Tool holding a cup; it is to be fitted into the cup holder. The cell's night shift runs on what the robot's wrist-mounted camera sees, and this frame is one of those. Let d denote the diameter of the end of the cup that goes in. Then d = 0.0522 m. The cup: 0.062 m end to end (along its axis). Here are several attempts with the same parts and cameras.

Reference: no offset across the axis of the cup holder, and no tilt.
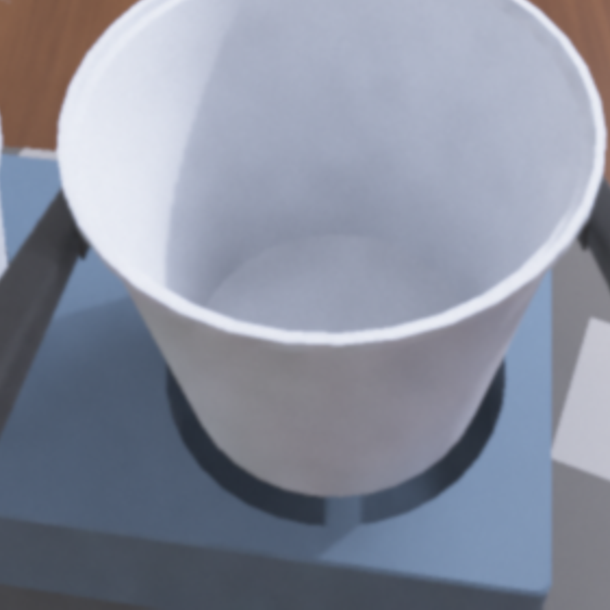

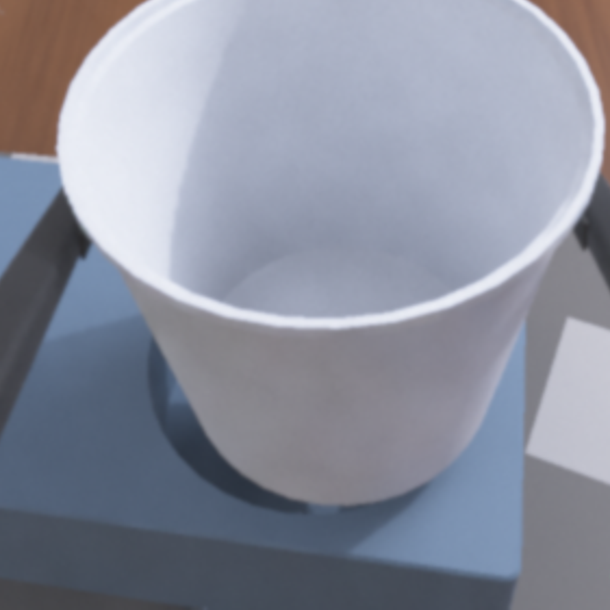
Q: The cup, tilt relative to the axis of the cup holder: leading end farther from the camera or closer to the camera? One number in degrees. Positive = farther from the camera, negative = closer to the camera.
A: -1.7
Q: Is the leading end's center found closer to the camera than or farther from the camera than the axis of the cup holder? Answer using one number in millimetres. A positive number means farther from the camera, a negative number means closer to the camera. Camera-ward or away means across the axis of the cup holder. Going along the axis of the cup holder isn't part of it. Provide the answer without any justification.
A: -5.4
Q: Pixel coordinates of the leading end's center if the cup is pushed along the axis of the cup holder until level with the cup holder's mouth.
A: (340, 378)
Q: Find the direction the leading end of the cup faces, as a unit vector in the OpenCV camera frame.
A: [0.05, 0.74, 0.67]

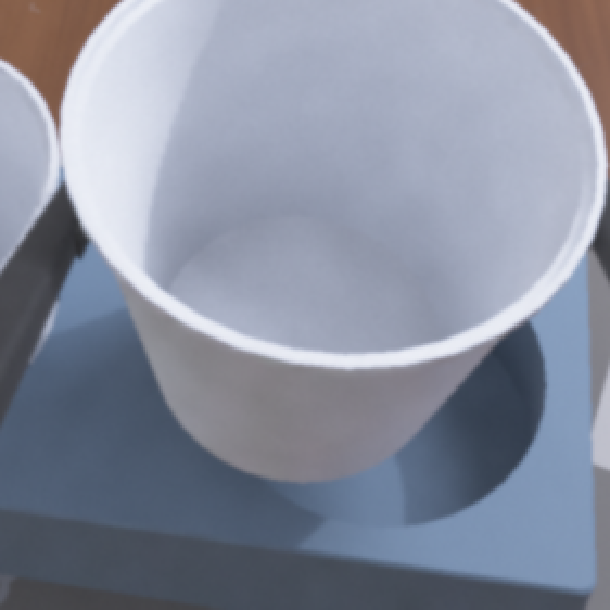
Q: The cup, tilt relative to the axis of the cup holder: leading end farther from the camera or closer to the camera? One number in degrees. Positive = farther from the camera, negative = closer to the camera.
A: 4.1
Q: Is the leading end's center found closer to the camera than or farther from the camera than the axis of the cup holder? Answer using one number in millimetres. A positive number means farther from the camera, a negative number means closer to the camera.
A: 0.4
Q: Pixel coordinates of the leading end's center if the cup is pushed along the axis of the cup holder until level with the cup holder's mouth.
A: (301, 363)
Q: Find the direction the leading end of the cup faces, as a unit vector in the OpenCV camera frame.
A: [-0.08, 0.65, 0.75]

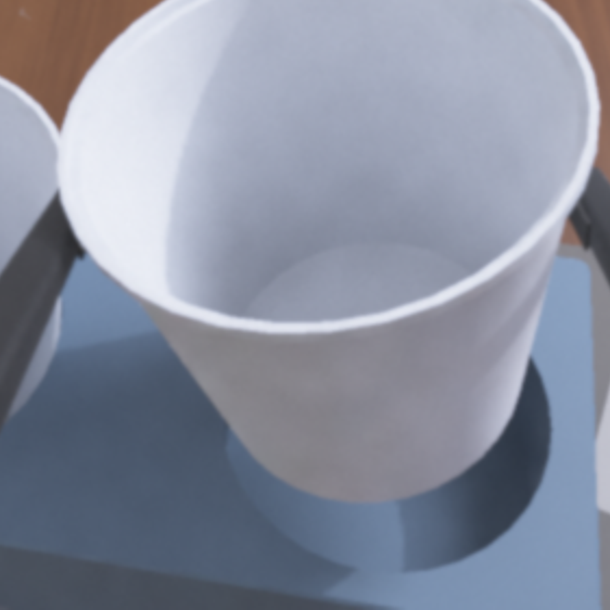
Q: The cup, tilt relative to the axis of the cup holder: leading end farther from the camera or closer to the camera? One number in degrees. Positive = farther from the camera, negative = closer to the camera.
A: -0.9
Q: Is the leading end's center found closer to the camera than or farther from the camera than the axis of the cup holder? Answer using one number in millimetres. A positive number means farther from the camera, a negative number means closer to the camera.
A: 0.7
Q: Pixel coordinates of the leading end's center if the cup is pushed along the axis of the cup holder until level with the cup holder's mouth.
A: (364, 397)
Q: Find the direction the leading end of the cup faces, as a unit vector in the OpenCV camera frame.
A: [0.15, 0.73, 0.67]

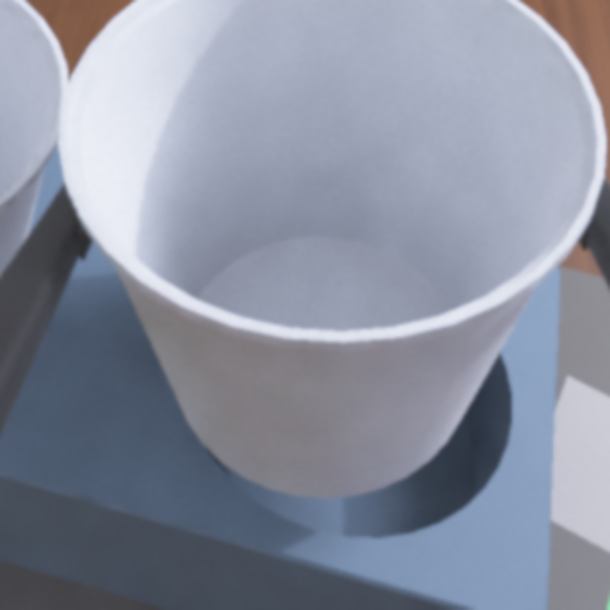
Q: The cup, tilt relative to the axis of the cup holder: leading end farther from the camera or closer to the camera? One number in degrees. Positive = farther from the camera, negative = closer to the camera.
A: 4.4
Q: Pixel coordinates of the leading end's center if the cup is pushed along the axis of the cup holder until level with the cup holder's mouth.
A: (317, 368)
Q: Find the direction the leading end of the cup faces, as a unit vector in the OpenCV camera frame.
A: [-0.01, 0.71, 0.70]

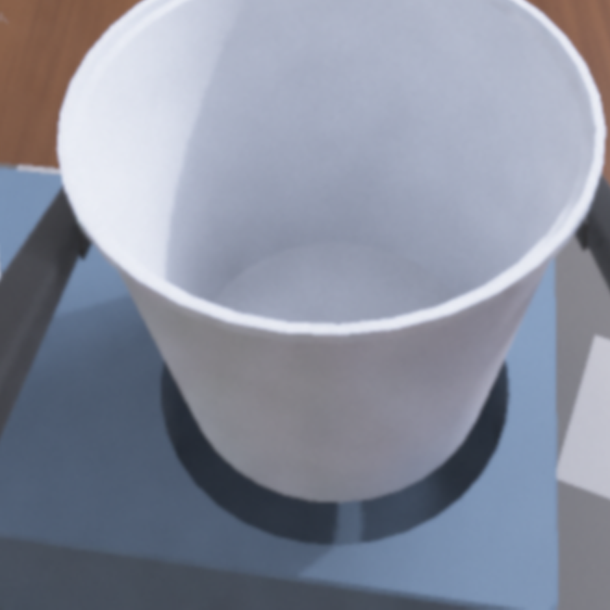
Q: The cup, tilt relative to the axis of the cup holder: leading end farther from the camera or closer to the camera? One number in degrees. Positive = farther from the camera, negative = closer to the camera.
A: 0.1
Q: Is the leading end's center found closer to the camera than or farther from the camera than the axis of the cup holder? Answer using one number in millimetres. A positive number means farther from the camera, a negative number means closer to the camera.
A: 2.9
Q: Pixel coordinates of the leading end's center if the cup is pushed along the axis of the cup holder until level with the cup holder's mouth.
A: (335, 359)
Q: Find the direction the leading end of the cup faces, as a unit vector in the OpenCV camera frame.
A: [0.03, 0.73, 0.69]

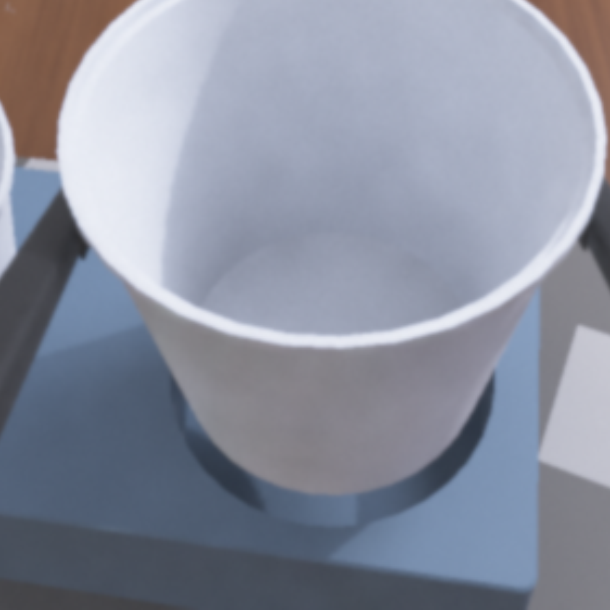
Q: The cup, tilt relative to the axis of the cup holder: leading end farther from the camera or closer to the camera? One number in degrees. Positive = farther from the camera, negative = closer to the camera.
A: 0.3
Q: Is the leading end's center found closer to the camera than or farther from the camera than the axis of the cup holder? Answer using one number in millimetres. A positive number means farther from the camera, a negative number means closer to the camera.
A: -3.4
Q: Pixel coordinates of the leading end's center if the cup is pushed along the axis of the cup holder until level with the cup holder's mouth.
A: (332, 382)
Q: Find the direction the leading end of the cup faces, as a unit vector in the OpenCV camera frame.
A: [0.02, 0.70, 0.71]

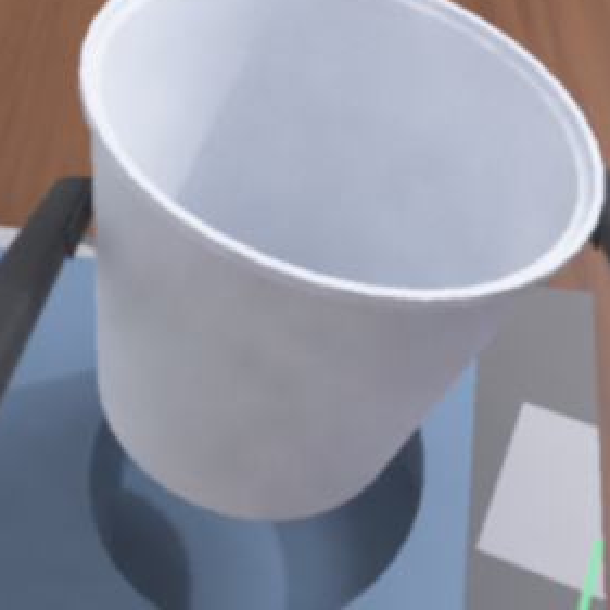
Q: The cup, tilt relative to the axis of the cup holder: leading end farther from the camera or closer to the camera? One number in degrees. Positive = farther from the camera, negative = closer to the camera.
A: -5.9
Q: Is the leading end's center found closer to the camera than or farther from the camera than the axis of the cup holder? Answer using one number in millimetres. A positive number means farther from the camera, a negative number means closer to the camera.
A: 4.4
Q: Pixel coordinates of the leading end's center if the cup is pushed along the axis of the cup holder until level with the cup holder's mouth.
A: (259, 434)
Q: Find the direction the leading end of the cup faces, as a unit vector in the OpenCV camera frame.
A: [-0.25, 0.78, 0.57]
